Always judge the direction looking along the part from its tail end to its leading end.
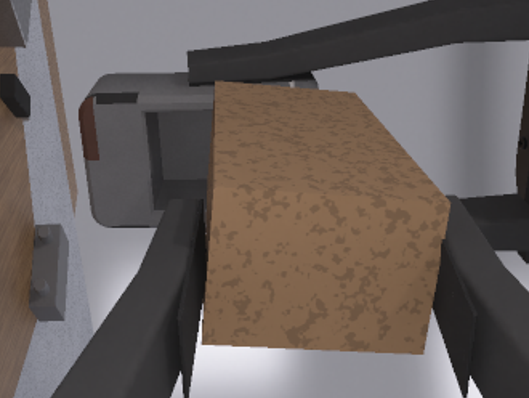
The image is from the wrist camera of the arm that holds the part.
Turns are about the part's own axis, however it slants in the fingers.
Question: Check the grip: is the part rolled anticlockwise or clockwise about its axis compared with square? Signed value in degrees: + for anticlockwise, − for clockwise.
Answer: -6
